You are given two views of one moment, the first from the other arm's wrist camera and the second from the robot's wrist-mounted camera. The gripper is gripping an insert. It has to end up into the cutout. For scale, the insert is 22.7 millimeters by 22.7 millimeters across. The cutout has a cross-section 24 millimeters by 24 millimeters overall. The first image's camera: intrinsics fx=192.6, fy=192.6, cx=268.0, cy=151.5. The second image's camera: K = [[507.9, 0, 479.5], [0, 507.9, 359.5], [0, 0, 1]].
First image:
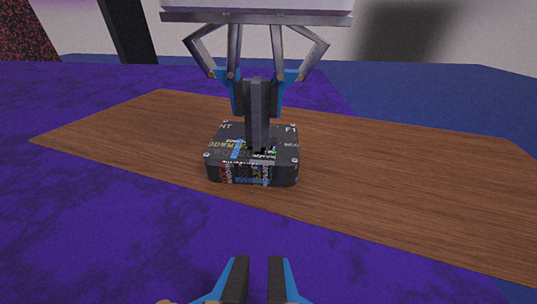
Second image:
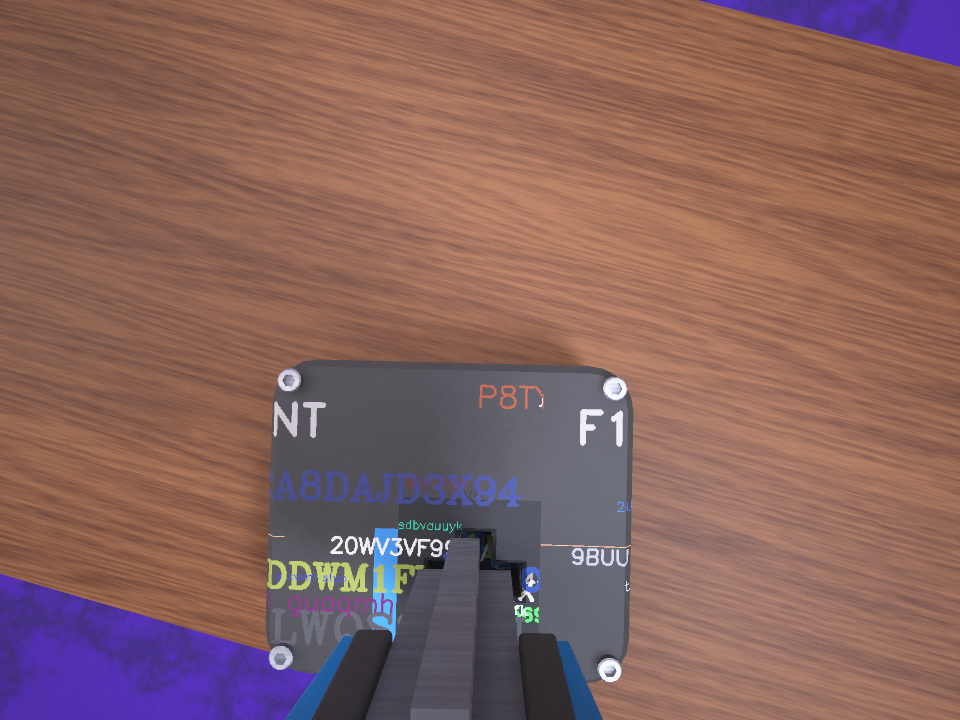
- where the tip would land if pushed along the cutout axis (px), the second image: (464, 580)
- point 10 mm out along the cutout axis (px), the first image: (260, 138)

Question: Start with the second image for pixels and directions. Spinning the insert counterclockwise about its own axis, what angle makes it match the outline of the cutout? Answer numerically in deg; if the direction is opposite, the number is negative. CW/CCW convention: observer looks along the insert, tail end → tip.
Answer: -1

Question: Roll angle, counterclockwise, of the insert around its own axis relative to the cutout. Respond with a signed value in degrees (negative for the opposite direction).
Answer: 1
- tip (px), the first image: (257, 144)
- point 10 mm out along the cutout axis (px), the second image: (473, 598)
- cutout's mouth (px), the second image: (474, 580)
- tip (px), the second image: (464, 584)
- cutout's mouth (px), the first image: (260, 146)
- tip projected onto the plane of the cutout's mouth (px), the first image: (257, 146)
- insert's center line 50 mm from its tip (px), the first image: (256, 95)
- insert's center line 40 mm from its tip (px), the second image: (452, 685)
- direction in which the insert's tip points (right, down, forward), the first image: [-0.02, 0.81, 0.58]

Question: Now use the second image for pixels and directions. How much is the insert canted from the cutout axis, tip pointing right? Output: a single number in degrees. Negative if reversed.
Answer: 0
